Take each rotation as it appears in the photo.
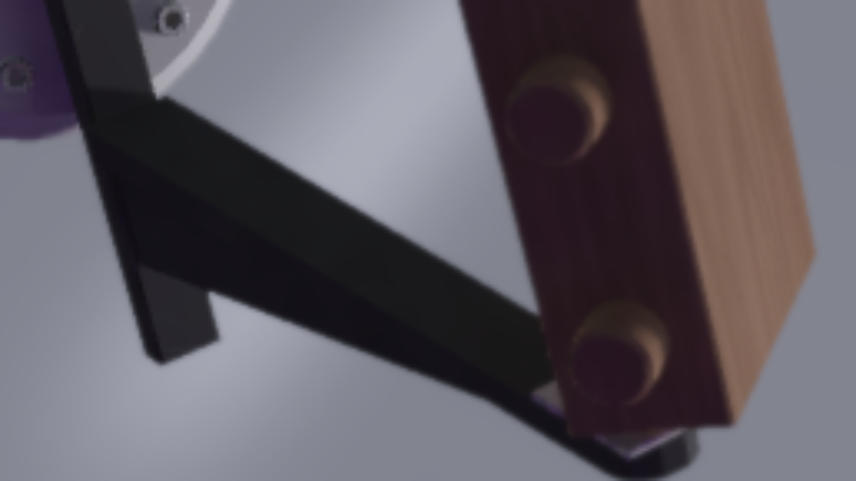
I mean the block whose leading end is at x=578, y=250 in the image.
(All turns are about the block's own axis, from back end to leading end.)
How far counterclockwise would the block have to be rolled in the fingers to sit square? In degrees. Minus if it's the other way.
-4
